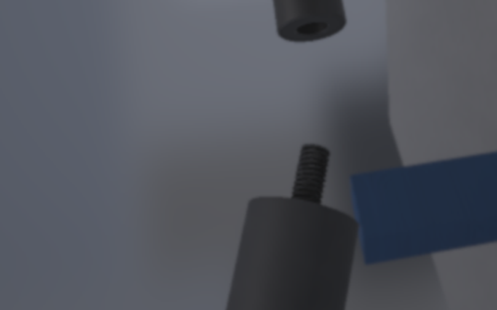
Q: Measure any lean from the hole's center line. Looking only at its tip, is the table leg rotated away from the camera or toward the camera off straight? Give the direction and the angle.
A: Away from the camera, 8°
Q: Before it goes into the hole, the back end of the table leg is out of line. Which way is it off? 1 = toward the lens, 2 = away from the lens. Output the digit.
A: 1
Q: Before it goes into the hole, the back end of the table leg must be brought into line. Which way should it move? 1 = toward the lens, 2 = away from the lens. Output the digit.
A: 2
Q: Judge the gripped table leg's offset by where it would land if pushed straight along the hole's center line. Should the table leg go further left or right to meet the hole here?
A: right
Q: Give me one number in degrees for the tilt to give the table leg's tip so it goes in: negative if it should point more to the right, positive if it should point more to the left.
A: +19°
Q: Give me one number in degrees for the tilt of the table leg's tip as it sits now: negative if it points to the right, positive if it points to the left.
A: -19°
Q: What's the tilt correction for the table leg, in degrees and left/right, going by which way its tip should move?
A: 19° left
